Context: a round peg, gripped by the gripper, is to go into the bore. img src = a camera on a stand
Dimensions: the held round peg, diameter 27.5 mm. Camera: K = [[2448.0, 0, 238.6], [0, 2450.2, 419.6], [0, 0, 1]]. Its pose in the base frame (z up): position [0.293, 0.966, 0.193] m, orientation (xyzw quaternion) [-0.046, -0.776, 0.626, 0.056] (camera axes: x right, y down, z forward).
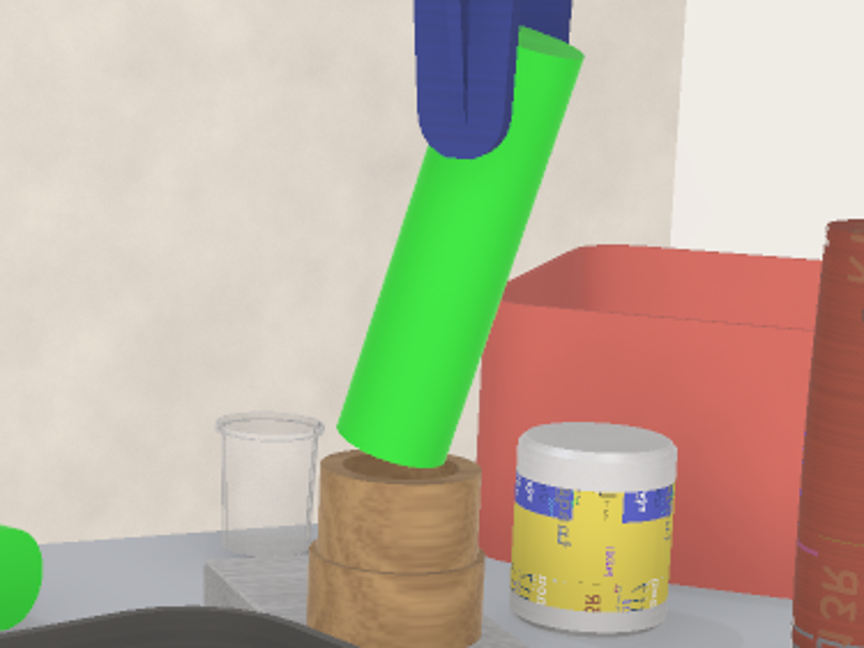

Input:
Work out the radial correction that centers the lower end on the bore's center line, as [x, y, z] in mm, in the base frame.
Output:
[-3.7, -4.9, 0.0]
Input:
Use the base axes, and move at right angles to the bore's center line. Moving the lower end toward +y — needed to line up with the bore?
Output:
No
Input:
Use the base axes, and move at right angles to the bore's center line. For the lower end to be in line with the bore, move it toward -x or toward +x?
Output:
-x
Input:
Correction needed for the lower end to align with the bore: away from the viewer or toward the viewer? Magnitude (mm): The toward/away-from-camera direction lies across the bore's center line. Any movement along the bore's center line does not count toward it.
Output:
Hard to tell from this view: somewhere between 3.0 mm toward and 8.0 mm away. A closer look or another angle would help.
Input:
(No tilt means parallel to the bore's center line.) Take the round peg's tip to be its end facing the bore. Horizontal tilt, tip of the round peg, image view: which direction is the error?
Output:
Left
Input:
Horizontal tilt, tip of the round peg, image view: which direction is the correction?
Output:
Right
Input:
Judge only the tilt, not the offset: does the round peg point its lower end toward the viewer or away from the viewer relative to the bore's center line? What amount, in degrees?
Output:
8° away
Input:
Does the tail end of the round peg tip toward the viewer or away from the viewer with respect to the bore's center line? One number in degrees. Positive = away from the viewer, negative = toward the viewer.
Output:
-8
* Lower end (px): x=391, y=442
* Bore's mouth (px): x=400, y=465
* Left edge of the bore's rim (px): x=341, y=463
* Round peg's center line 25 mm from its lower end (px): x=422, y=347
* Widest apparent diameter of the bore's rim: 119 px
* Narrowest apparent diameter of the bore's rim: 27 px
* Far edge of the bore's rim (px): x=401, y=452
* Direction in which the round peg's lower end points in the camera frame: [-0.28, 0.90, 0.34]
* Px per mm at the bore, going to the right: 4.1
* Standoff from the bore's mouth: 7.0 mm
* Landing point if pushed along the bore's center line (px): x=390, y=470
